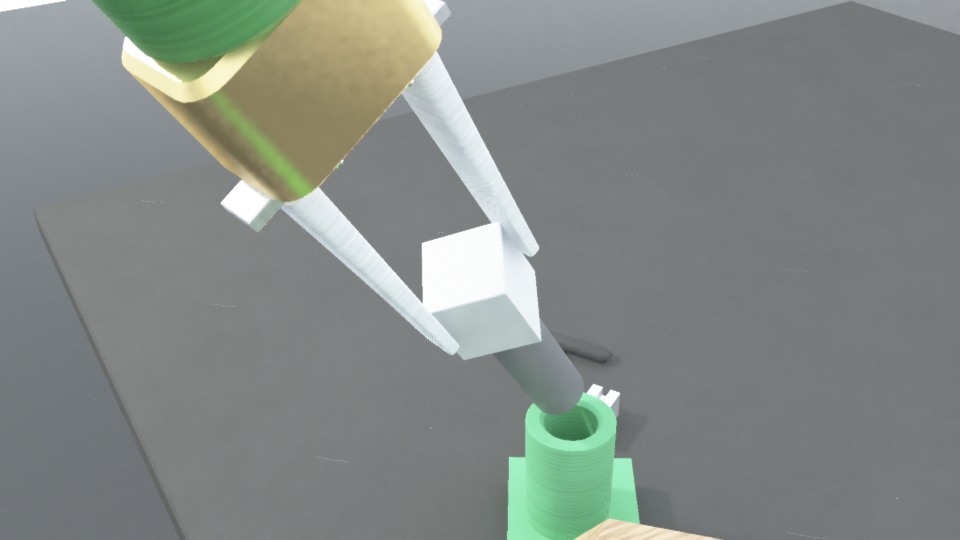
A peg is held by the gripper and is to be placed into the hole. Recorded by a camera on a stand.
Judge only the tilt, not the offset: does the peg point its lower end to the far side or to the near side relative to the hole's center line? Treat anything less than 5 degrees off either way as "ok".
far side
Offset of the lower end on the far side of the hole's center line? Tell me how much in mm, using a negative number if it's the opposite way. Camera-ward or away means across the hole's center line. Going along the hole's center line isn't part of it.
7
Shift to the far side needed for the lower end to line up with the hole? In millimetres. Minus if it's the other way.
-7
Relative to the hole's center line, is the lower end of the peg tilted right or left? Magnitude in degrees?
right, 19.0 degrees
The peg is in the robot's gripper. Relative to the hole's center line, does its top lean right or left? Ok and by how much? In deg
left, 19.0 degrees
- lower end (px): (557, 389)
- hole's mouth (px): (570, 419)
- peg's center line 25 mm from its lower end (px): (541, 368)
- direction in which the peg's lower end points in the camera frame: [0.38, 0.50, 0.78]
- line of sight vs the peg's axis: 30.8 degrees
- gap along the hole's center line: 13 mm
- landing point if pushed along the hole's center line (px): (557, 409)
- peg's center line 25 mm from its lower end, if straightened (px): (559, 350)
